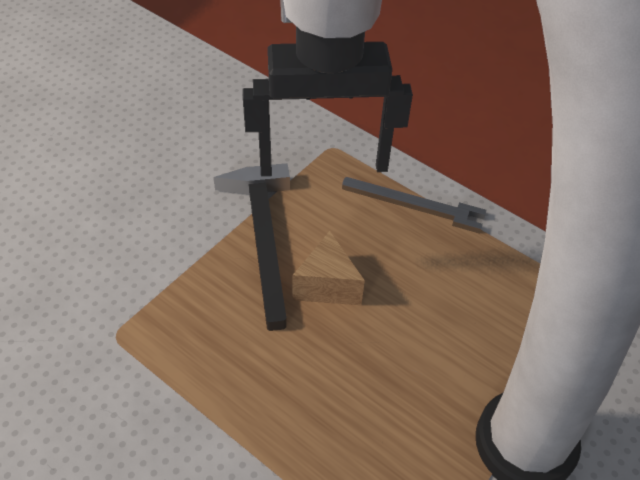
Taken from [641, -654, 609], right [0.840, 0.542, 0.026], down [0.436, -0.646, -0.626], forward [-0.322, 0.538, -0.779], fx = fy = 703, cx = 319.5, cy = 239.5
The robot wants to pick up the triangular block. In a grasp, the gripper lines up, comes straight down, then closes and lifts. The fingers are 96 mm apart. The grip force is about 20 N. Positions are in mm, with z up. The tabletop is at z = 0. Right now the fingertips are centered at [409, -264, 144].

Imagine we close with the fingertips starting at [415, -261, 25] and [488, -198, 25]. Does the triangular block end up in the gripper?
No.
